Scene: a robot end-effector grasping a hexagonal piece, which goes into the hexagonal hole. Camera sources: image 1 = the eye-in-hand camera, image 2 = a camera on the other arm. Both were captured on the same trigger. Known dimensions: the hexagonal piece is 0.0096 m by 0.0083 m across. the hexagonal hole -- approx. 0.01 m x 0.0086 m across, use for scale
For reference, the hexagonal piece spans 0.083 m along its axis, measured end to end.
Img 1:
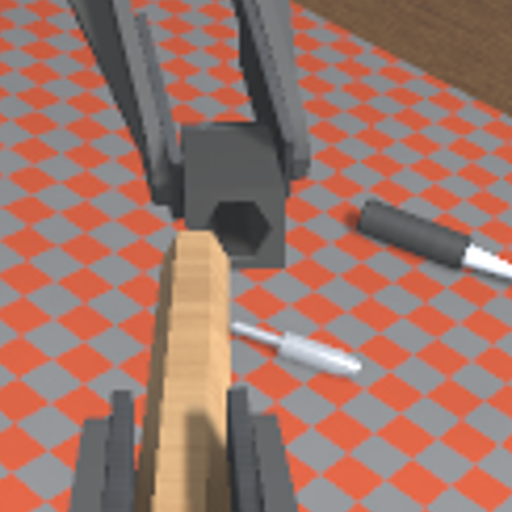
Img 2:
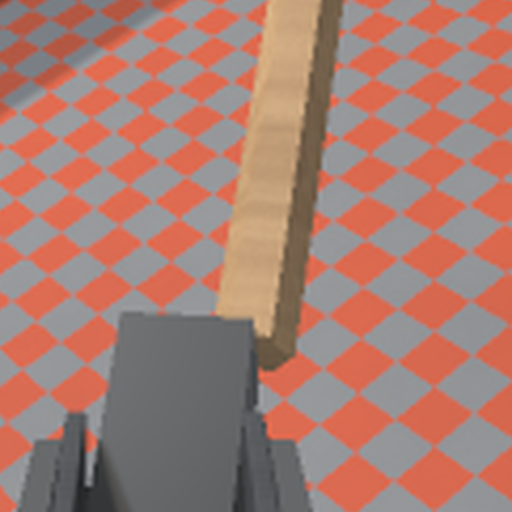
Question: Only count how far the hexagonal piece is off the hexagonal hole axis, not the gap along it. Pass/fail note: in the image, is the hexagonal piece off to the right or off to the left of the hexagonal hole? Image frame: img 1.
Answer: Off to the left
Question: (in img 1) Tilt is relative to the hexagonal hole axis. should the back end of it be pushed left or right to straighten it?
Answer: right
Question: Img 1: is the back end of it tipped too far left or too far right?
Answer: left
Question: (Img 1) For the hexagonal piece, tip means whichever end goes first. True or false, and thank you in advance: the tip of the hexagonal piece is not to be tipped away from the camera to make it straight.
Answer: True
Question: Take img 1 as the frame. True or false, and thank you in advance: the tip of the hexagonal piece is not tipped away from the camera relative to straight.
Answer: False
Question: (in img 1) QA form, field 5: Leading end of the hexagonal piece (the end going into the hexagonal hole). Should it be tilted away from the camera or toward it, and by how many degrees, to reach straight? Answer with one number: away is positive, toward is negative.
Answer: -6°
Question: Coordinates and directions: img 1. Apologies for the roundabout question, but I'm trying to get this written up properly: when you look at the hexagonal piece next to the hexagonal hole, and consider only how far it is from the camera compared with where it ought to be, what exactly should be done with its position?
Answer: Move it closer to the camera
